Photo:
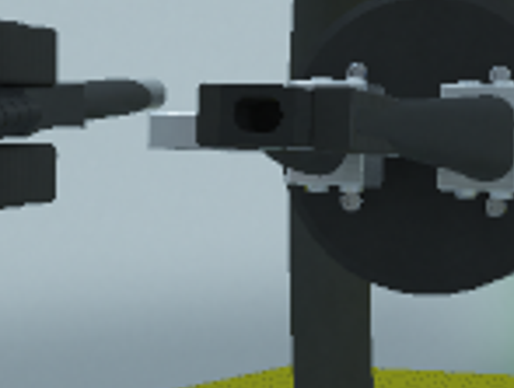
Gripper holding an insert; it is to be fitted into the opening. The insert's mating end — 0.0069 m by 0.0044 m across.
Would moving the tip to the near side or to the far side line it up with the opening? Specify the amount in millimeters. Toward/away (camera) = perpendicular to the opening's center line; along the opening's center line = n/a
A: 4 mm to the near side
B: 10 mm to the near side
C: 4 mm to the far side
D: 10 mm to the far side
B
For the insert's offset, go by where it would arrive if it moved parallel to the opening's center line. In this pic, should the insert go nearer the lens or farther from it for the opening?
Nearer
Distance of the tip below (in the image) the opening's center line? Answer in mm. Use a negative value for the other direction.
-1
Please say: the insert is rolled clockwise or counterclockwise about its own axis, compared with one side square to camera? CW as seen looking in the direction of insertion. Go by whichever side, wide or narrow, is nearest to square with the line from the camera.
Clockwise
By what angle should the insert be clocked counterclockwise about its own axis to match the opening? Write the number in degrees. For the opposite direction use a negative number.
-1
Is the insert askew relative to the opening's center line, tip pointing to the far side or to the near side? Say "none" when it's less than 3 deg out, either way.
none
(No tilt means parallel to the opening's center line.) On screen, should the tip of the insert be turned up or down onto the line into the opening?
down
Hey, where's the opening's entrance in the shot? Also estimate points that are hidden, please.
(256, 115)
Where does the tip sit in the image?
(144, 93)
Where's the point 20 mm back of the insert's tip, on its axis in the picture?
(68, 102)
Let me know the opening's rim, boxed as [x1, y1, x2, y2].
[232, 97, 281, 132]
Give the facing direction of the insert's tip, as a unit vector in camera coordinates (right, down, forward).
[0.21, -0.09, 0.97]
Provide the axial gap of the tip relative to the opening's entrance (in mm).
18
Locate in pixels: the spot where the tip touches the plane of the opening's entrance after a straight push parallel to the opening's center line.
(197, 101)
